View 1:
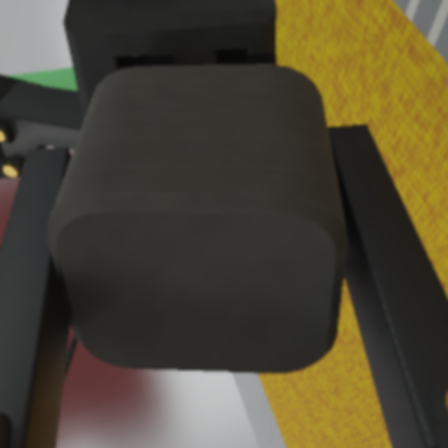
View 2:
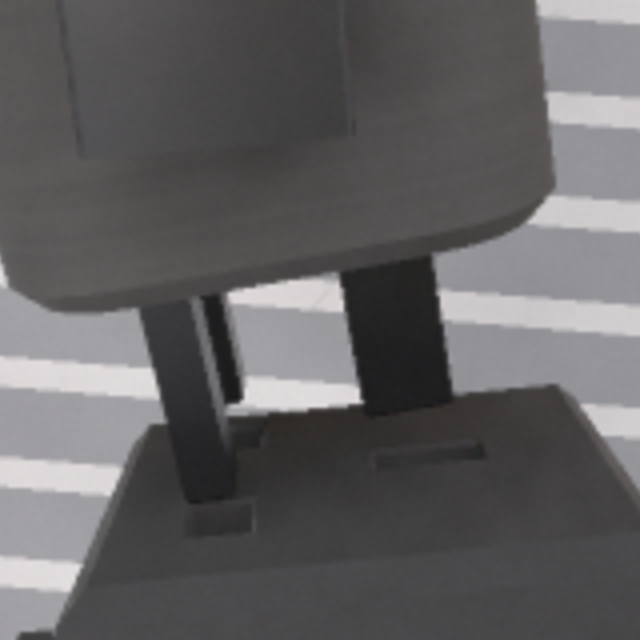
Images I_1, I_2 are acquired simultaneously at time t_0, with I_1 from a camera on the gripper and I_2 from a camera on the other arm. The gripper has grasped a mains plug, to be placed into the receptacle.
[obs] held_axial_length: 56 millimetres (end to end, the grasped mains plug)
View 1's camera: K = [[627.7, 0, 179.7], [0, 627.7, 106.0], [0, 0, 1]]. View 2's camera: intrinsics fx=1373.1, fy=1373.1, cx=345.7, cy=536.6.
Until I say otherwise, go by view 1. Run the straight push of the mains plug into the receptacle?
Not yet. Swing the mains plug's tail end 5° right and 4° away from the camera, pivoting on its tip. Shift the mains plug 6 mm left and 1 mm away from the camera. Then slide it straight in.
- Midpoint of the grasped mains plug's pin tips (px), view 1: (212, 97)
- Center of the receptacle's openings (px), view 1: (186, 96)
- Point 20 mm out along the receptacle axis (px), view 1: (188, 156)
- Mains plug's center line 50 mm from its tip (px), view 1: (199, 270)
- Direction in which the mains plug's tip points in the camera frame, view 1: [0.08, -0.57, 0.81]
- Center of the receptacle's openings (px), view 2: (339, 462)
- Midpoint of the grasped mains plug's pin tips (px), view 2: (324, 419)
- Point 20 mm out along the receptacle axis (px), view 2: (314, 226)
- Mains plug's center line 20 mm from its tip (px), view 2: (281, 196)
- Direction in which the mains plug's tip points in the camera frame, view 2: [0.17, 0.88, 0.43]
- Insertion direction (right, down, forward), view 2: [0.10, 0.93, 0.35]
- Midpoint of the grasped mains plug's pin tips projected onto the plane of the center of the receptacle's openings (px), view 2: (327, 443)
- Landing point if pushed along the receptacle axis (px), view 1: (211, 91)
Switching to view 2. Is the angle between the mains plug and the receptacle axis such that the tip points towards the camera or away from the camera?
Away
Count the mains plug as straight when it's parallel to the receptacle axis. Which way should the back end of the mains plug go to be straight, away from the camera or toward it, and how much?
Away from the camera, 5 degrees.
